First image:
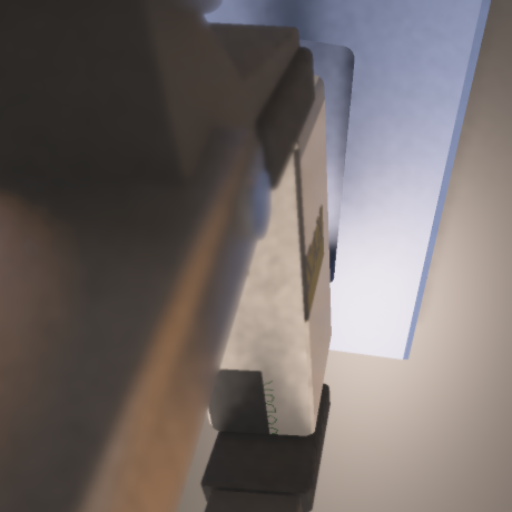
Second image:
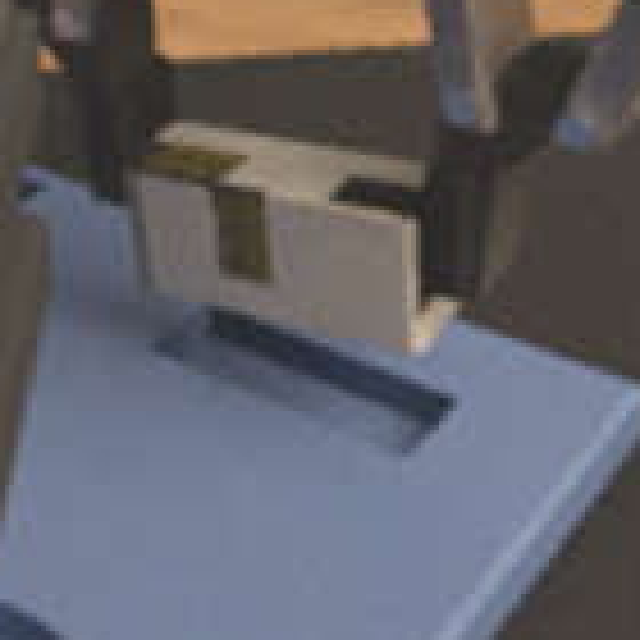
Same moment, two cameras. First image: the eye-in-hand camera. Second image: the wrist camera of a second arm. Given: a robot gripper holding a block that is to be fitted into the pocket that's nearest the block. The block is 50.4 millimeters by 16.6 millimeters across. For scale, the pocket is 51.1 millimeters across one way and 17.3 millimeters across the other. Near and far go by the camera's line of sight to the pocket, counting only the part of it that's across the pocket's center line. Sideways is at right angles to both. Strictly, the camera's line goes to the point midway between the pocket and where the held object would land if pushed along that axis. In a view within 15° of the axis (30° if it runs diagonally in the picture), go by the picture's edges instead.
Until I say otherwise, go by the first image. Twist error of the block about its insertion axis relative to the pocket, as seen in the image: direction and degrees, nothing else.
counterclockwise 6°

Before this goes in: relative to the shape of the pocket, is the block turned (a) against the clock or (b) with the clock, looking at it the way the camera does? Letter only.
a

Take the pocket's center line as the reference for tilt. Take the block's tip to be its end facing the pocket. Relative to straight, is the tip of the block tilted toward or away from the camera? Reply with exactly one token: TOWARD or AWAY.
AWAY

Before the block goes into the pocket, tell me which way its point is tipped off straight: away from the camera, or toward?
Away
